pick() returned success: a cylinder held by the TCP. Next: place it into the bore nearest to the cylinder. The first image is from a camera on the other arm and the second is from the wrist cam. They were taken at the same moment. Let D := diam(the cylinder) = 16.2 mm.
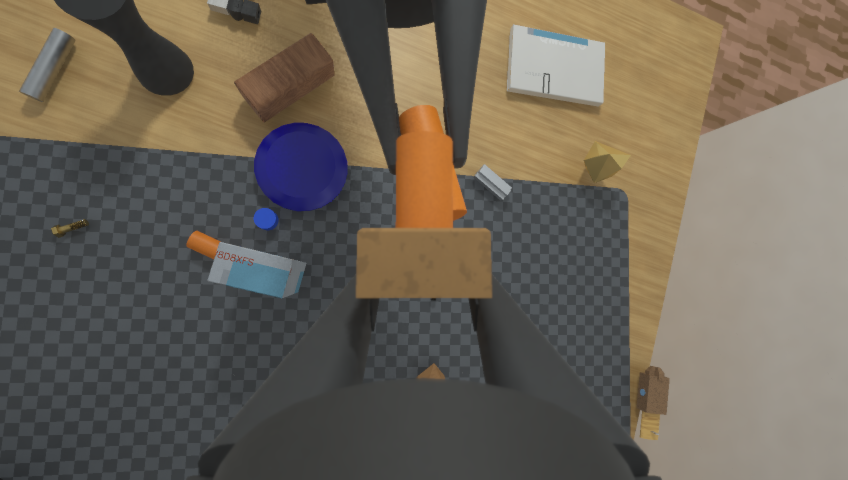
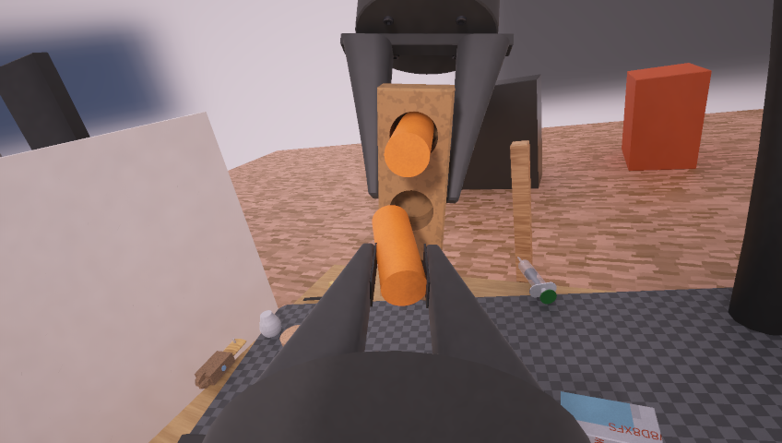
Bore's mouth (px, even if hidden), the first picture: x=424, y=248
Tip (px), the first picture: x=446, y=217
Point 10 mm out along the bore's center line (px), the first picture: x=424, y=221
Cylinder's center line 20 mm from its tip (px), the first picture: x=432, y=168
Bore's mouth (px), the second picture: x=411, y=211
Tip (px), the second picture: x=390, y=221
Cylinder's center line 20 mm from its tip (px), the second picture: x=396, y=248
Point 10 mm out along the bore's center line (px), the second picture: x=409, y=220
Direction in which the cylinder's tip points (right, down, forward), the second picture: [-0.11, -0.54, 0.83]
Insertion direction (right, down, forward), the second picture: [0.14, -0.45, 0.88]
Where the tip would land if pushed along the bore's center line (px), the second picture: x=393, y=210
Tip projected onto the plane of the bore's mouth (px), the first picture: x=446, y=248

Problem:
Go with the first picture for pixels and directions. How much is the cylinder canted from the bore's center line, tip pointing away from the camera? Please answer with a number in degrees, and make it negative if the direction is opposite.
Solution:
-6

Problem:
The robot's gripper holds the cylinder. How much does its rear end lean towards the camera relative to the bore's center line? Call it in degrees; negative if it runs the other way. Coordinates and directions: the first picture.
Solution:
-6

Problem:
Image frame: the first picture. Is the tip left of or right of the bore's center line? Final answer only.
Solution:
Right

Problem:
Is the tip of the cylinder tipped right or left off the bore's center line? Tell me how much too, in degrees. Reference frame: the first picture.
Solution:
15° right

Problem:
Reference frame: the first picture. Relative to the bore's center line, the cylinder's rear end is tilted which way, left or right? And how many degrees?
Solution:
15° left

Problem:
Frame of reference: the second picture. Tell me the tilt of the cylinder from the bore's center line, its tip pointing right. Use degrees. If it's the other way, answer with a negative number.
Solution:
-16

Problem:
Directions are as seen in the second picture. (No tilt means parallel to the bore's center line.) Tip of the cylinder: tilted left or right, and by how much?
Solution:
Left by 16°

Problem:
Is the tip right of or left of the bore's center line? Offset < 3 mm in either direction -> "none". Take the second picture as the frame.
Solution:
Left
